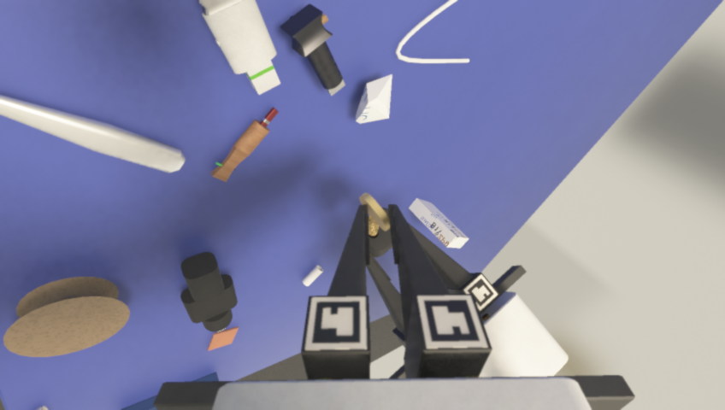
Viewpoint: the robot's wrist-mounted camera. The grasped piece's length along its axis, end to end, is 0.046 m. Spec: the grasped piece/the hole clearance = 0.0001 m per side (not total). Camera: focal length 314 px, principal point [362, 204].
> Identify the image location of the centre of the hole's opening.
[373, 233]

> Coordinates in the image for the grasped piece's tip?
[372, 231]

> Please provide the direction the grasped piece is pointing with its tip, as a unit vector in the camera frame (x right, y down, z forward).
[0.00, 0.32, 0.95]

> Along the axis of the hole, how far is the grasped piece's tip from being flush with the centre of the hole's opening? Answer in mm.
Hard to tell from nearly end-on: about 0 to 15 mm. A look from the side would help.

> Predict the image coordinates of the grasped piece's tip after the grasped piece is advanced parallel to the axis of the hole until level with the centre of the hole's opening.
[371, 233]

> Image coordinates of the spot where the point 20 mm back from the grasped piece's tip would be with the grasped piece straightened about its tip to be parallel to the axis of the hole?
[375, 223]

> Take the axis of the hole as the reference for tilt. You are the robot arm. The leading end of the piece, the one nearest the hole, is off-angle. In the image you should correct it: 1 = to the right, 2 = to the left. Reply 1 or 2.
2

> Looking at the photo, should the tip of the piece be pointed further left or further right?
It should be pointed further left.

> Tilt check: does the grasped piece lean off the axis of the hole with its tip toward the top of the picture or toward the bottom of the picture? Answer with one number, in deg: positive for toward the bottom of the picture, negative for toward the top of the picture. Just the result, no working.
3

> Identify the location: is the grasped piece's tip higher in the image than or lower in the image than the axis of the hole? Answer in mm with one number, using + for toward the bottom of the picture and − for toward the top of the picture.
0.5

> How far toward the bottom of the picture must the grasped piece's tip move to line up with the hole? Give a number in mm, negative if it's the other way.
-0.5
